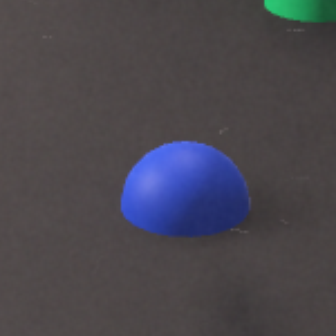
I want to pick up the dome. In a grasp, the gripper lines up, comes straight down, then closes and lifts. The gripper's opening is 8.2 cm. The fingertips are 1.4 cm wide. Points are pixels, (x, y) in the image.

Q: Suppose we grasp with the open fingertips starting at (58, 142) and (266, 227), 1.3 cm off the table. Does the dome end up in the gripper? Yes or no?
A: No
